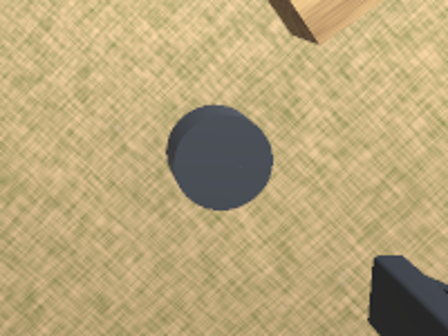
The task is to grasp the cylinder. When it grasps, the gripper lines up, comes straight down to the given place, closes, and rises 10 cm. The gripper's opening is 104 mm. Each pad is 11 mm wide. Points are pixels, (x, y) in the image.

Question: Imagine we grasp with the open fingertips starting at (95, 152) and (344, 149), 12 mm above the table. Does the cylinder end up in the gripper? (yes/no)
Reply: yes
